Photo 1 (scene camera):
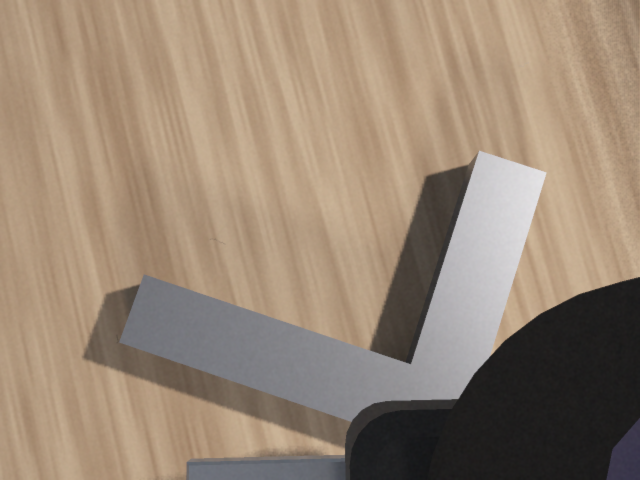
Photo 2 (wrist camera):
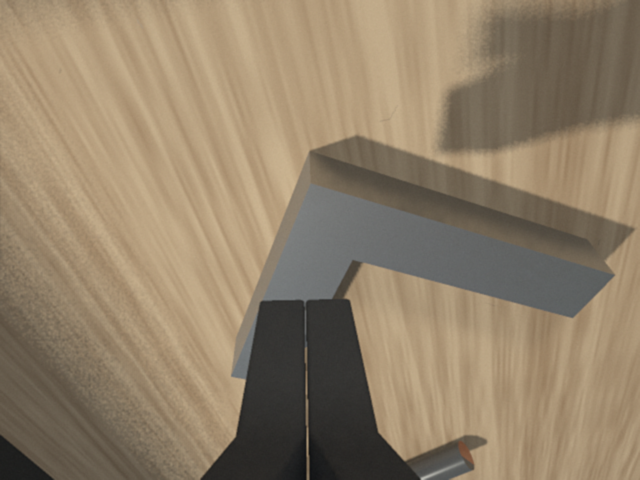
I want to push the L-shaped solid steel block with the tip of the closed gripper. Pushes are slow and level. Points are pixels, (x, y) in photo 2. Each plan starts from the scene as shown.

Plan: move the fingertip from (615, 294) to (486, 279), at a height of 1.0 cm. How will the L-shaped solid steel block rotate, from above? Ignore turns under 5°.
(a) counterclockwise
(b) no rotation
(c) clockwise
b

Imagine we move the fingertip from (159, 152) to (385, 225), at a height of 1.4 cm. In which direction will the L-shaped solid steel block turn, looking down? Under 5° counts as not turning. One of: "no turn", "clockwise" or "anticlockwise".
clockwise

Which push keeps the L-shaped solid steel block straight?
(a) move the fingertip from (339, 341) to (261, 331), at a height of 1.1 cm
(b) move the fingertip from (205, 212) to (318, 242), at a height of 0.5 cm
(b)

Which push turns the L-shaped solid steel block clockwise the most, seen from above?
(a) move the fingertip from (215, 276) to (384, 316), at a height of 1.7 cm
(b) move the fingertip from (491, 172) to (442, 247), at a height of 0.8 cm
(b)
